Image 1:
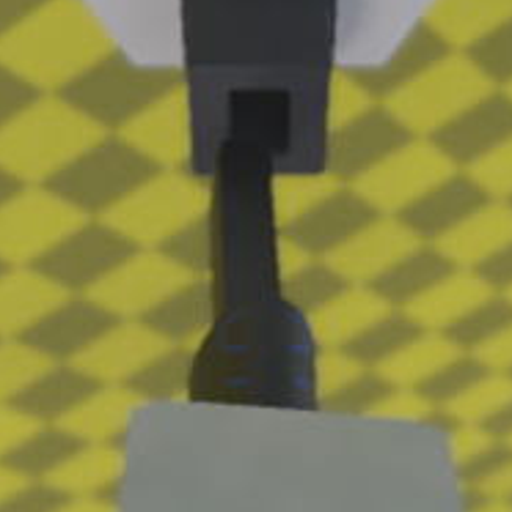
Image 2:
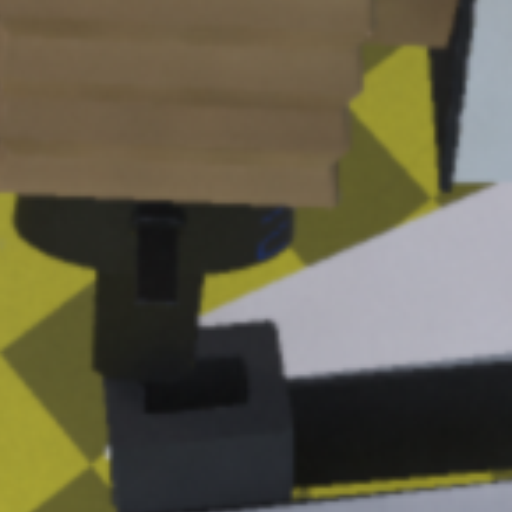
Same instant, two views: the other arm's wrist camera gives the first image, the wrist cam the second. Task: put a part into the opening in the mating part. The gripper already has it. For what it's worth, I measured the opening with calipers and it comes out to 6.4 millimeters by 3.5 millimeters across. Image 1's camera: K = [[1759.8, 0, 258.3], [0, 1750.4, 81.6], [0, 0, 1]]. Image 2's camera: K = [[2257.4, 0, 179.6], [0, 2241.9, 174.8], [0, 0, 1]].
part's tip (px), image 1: [237, 163]
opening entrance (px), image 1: [258, 123]
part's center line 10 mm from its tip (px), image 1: [245, 299]
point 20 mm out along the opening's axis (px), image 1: [258, 433]
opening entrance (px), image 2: [194, 383]
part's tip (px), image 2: [140, 365]
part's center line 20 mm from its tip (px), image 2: [158, 177]
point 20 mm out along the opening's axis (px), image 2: [183, 183]
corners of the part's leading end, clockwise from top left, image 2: [106, 348], [176, 351], [175, 382], [105, 379]
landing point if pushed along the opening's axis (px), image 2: [141, 371]
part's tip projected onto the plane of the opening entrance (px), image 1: [237, 153]

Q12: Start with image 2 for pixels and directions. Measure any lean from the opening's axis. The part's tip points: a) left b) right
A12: a

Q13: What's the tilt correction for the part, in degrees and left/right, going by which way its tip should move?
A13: 5° right

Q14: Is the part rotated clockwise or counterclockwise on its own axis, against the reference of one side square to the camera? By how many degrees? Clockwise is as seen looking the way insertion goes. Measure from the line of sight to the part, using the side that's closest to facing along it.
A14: 3 degrees counterclockwise

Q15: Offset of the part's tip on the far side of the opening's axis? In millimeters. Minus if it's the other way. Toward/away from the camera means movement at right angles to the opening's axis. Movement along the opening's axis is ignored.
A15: 1.2

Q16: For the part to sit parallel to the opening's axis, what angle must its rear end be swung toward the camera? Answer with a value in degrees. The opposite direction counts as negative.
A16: -3

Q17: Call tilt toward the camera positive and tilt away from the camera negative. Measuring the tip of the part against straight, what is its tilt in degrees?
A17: -3°

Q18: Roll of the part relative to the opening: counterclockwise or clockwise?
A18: clockwise

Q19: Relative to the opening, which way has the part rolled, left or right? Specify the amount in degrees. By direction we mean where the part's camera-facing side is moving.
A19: 7 degrees left
